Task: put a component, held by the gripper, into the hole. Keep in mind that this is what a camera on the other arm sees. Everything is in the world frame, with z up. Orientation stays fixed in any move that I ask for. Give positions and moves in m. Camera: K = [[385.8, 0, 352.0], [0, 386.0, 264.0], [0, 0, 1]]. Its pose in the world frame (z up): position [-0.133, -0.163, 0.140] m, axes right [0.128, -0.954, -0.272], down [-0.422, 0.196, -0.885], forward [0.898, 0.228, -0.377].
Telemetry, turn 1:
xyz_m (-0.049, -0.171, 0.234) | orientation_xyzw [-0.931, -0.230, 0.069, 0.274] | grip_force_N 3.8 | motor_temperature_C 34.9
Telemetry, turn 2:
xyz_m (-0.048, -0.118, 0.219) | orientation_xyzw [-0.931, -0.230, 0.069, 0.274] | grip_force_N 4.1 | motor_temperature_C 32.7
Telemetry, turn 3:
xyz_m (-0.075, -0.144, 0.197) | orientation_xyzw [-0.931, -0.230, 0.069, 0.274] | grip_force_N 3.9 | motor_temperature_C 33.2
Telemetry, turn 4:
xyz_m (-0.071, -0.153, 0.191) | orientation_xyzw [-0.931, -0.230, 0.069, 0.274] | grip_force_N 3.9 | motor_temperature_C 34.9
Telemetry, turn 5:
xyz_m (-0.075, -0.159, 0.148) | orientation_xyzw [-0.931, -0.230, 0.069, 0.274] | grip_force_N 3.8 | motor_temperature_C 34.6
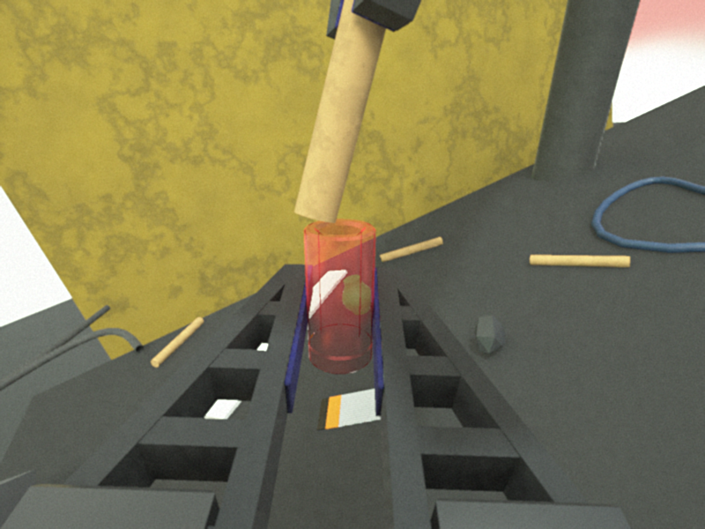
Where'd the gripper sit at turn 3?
(-0.075, -0.144, 0.197)
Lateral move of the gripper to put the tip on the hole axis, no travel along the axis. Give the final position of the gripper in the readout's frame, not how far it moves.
(-0.070, -0.161, 0.147)
